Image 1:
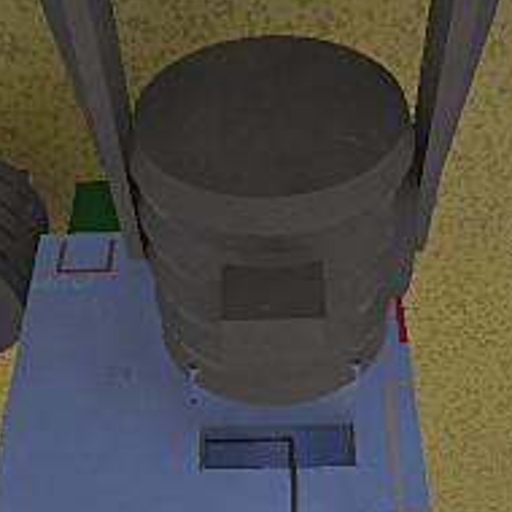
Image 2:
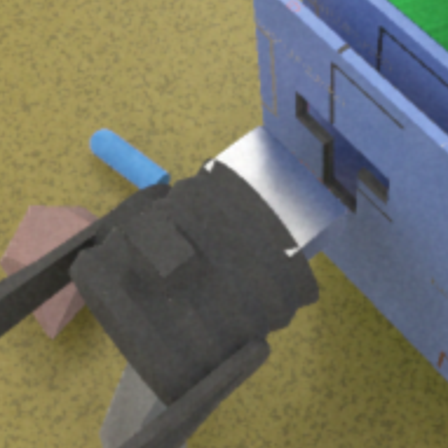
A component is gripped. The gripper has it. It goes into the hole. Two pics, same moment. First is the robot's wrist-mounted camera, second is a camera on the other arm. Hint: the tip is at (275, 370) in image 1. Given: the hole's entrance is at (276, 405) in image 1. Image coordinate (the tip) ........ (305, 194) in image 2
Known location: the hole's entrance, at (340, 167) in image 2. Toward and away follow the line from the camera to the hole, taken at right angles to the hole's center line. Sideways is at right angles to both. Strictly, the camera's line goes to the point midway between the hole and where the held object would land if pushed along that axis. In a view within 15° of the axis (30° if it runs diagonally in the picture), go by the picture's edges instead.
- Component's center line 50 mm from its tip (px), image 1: (269, 134)
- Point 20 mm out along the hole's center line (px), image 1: (274, 339)
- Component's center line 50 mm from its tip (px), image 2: (134, 329)
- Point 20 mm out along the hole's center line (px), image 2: (277, 217)
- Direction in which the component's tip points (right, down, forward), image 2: [0.74, -0.54, 0.41]
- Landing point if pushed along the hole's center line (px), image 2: (340, 167)
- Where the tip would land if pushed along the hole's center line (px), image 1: (276, 405)
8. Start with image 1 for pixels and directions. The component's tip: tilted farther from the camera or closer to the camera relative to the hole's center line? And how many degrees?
0°
